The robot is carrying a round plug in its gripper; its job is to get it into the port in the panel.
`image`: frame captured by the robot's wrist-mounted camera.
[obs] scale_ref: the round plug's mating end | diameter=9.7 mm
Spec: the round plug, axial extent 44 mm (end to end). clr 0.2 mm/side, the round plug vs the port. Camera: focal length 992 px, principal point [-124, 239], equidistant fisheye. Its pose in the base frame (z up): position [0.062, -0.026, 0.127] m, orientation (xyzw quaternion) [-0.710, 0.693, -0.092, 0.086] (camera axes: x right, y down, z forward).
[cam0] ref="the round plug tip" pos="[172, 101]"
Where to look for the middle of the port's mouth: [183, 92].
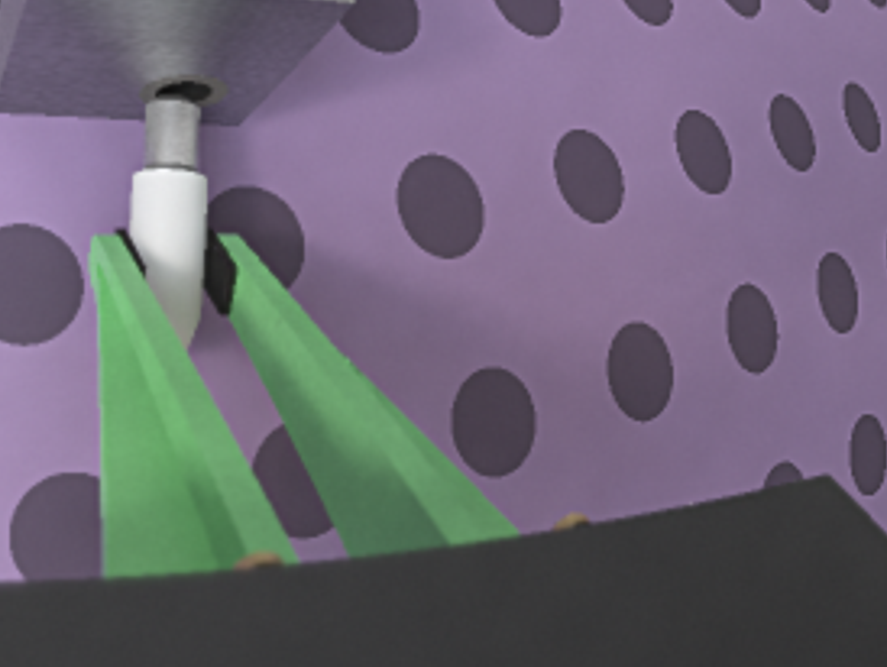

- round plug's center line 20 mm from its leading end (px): [168, 212]
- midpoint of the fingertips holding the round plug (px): [160, 250]
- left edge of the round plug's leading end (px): [153, 100]
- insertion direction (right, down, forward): [0.03, -0.97, 0.25]
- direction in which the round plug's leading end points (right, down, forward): [0.10, -0.98, 0.15]
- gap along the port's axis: 1 mm
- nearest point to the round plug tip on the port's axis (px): [184, 95]
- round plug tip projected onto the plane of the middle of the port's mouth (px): [172, 98]
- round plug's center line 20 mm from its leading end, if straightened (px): [180, 210]

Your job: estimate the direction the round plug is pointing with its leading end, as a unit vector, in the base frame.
[0.99, -0.08, 0.10]

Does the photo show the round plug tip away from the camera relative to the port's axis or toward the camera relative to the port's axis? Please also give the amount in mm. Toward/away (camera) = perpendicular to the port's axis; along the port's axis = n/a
2 mm away

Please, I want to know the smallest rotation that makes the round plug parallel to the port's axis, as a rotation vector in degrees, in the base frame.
[0, 6, 4]

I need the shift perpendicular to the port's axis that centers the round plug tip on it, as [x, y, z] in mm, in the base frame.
[0.0, -1.3, 2.7]

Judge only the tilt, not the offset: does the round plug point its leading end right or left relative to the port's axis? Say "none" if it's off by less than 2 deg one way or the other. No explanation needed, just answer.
right

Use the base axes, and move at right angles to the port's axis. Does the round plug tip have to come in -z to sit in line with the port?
no
